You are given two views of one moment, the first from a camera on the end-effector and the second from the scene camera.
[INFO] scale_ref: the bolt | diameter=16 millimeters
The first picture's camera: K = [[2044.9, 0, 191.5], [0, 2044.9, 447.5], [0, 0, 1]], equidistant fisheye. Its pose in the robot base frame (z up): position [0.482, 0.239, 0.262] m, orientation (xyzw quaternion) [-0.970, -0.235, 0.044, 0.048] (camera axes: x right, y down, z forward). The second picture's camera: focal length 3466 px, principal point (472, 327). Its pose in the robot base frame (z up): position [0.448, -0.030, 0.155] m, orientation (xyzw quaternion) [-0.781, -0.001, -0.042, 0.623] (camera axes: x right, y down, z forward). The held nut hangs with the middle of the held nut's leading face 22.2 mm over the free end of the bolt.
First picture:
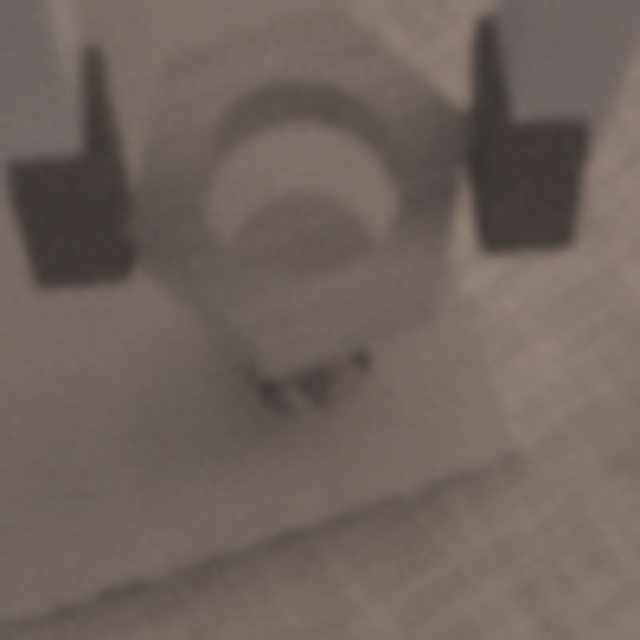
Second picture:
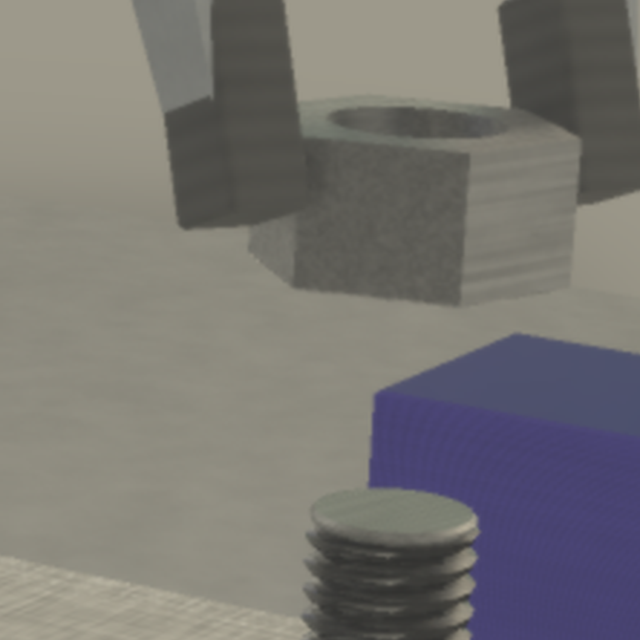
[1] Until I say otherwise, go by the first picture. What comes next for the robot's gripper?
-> It's lined up and straight, so push it straight on.
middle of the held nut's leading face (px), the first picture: (301, 215)
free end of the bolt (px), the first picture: (305, 267)
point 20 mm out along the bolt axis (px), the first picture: (303, 221)
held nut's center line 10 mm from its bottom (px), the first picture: (300, 187)
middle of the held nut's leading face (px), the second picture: (407, 271)
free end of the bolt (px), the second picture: (393, 510)
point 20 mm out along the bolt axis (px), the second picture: (407, 295)
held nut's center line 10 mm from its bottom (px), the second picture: (414, 162)
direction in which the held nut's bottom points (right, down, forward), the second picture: [-0.07, 0.97, 0.22]
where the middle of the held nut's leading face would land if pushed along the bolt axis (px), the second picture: (392, 509)
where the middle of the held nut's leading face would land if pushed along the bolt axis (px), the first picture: (304, 267)
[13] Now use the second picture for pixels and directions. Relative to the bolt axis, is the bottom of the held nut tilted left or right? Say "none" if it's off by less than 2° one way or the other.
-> none
